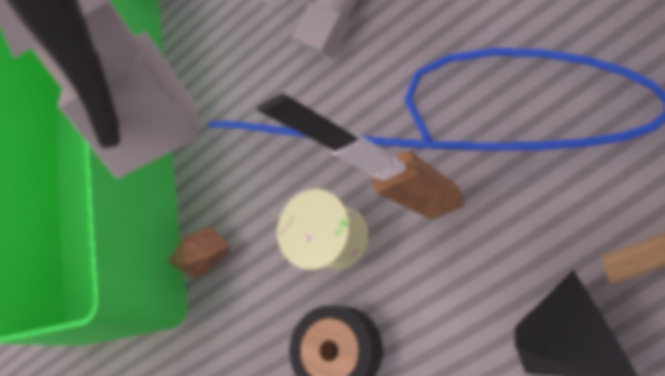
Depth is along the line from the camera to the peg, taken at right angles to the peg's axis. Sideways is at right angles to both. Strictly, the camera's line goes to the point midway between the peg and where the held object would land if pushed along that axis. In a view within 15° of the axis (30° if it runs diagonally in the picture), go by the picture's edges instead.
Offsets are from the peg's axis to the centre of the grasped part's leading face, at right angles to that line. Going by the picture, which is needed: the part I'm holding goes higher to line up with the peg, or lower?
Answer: higher
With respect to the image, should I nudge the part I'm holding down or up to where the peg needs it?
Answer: up
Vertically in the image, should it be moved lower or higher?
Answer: Higher
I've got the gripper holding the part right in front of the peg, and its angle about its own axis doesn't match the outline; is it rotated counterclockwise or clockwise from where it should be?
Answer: It's rotated 10° counterclockwise from where it should be.
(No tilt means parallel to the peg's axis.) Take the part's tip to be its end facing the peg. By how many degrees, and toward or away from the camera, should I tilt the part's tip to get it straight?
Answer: 16 degrees, away from the camera.
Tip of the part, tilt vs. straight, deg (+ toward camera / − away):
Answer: 16°
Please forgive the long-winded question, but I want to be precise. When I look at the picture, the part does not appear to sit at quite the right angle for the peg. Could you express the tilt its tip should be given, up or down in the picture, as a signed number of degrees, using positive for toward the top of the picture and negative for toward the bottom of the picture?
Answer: +28°
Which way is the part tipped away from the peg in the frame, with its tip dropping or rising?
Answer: dropping
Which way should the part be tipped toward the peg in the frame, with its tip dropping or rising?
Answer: rising
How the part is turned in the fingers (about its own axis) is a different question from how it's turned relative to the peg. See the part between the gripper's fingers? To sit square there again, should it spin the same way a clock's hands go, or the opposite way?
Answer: It should spin the same way as a clock's hands, by 10°.
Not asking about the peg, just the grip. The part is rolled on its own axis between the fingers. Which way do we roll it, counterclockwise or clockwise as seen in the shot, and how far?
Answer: Clockwise, 10°
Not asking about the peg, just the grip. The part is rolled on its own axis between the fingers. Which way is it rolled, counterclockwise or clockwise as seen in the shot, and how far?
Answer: Counterclockwise, 10°
